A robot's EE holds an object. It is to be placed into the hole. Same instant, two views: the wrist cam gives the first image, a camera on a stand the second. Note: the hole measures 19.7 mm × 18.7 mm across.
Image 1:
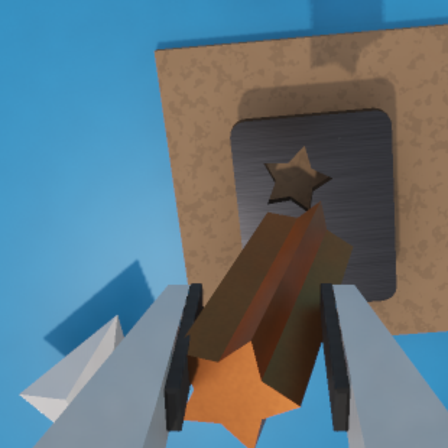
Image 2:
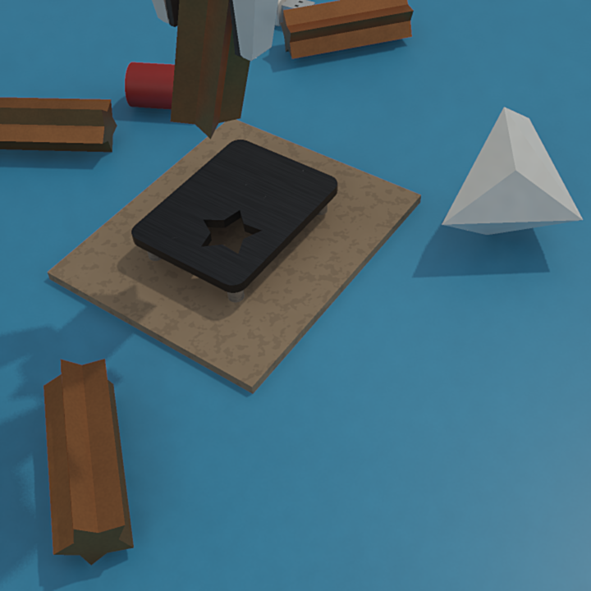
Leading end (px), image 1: (305, 241)
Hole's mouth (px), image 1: (295, 181)
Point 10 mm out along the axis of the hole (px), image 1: (296, 193)
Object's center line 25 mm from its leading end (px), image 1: (276, 301)
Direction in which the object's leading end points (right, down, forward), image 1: [0.25, -0.35, 0.90]
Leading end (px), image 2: (203, 111)
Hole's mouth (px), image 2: (228, 231)
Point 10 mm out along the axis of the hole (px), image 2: (225, 207)
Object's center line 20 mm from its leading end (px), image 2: (210, 54)
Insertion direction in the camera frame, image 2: [0.04, 0.67, 0.74]
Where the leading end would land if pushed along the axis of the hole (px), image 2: (221, 235)
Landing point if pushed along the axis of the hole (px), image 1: (298, 172)
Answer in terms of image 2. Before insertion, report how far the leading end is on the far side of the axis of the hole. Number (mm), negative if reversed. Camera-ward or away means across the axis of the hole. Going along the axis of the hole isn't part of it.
-1.1
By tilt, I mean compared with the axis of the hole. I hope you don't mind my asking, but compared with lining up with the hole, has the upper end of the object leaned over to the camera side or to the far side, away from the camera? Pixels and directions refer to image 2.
Camera side
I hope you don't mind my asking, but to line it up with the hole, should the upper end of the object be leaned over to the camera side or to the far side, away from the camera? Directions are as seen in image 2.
Far side
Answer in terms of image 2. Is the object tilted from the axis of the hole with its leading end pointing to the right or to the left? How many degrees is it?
10.8 deg left
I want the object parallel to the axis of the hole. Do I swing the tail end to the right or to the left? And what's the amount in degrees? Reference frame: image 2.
10.8 deg left
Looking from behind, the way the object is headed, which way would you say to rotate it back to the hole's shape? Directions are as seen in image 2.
Counterclockwise.
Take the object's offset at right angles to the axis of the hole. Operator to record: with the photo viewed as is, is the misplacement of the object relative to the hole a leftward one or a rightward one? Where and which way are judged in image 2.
Leftward
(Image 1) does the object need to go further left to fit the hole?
yes
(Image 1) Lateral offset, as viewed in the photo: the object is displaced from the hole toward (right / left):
Right
